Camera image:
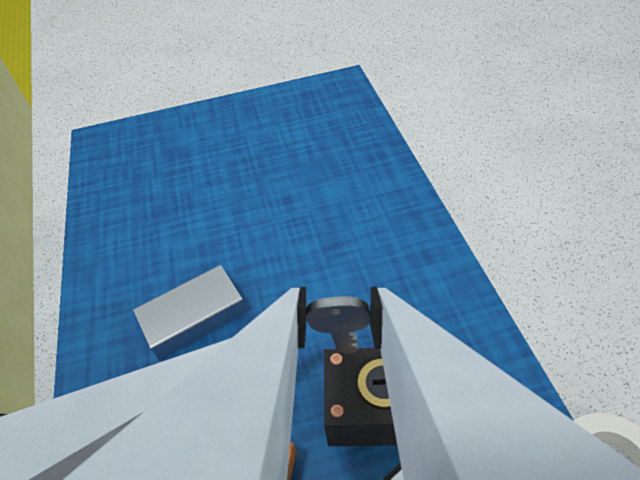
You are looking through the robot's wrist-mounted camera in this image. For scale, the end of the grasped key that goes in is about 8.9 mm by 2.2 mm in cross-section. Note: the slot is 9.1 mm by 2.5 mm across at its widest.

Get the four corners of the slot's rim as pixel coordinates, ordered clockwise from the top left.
(372, 379), (394, 378), (394, 384), (372, 385)
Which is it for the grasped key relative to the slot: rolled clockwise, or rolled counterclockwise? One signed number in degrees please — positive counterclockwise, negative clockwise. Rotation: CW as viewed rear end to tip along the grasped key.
0.0
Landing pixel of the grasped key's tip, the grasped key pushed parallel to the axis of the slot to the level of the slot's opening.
(351, 373)
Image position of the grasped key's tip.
(349, 350)
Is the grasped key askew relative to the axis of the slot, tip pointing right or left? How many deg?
Right, 5.1°
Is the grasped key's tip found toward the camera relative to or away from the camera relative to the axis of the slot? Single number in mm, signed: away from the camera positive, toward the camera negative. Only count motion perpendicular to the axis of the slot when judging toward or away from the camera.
3.9
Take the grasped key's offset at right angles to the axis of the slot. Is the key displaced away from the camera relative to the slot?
Yes
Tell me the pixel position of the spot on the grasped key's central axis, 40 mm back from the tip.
(334, 305)
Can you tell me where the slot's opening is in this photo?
(383, 381)
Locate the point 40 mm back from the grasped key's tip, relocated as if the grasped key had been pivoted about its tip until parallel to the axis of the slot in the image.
(345, 294)
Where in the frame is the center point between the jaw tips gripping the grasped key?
(338, 305)
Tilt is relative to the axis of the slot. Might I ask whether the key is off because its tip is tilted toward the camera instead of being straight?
No
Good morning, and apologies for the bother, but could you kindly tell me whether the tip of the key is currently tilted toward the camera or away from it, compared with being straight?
Away
